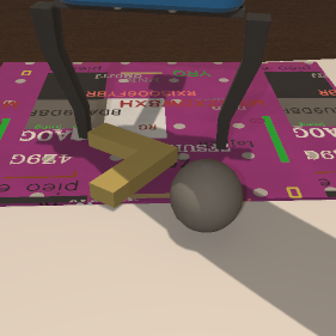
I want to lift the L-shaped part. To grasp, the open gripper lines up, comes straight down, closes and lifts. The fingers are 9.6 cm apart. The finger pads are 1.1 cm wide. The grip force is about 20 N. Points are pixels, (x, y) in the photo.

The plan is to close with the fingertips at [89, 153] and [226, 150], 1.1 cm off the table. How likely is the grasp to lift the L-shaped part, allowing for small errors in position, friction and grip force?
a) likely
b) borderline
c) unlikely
b
